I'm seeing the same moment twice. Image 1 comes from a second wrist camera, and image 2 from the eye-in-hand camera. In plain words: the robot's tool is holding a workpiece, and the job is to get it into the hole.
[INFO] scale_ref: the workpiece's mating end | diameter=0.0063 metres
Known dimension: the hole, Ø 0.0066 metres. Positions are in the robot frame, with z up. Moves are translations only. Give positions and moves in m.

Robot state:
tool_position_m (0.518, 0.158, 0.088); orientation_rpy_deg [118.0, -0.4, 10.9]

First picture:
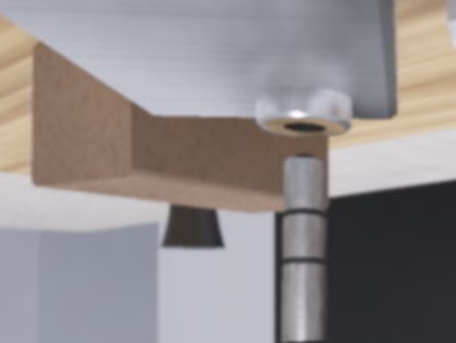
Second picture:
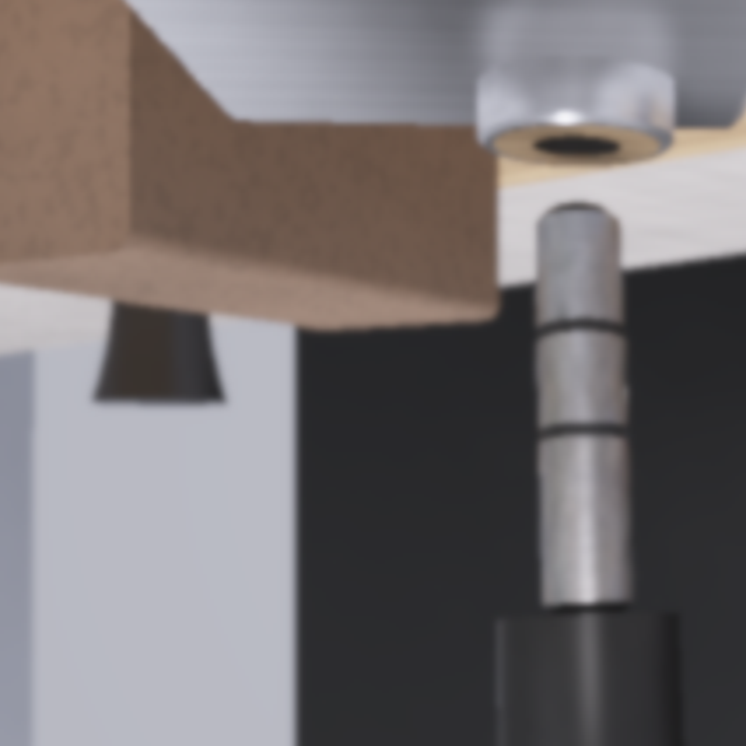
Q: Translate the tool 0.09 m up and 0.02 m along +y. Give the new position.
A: (0.518, 0.178, 0.178)
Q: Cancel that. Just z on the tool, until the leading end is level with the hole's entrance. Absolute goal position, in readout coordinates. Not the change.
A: (0.518, 0.158, 0.083)
